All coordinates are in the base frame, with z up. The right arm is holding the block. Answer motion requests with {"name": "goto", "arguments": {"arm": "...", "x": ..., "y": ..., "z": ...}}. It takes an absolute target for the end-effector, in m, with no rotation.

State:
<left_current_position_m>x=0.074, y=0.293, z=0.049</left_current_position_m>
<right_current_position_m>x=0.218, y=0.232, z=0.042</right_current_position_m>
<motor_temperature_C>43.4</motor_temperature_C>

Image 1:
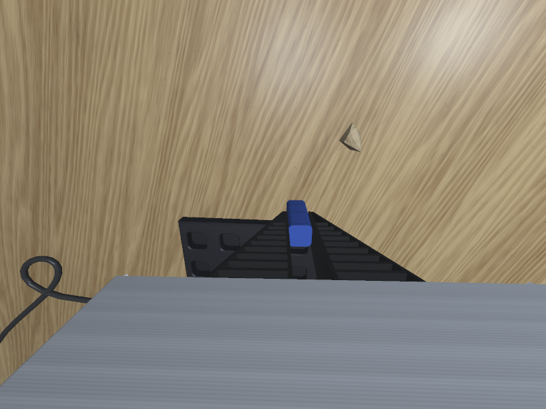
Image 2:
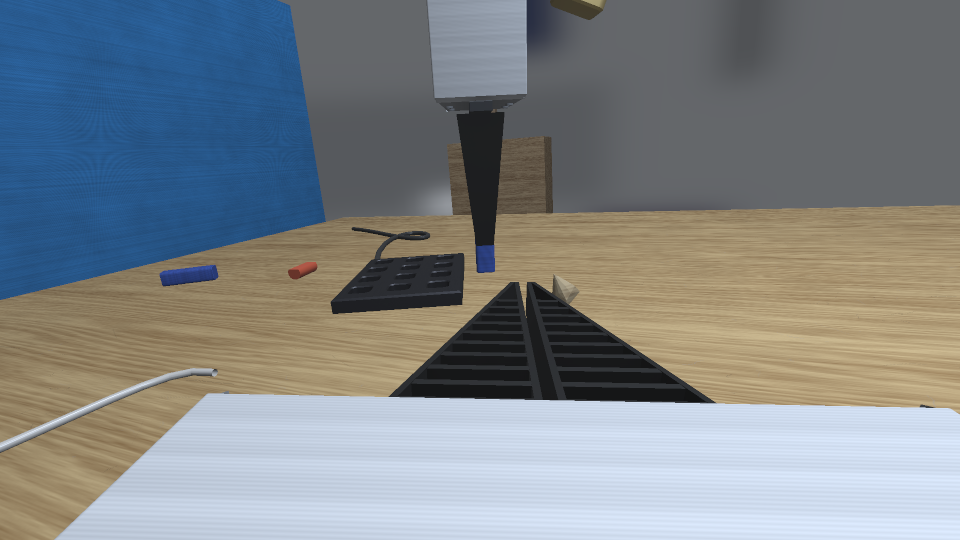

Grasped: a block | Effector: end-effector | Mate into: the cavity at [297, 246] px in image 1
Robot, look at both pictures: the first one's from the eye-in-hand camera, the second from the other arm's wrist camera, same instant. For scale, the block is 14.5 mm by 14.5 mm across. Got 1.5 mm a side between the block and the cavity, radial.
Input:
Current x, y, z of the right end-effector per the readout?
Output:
x=0.218, y=0.232, z=0.042
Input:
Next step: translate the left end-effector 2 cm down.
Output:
{"name": "goto", "arguments": {"arm": "left", "x": 0.074, "y": 0.293, "z": 0.029}}
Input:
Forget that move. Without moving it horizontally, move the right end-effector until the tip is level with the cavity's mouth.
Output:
{"name": "goto", "arguments": {"arm": "right", "x": 0.218, "y": 0.232, "z": 0.034}}
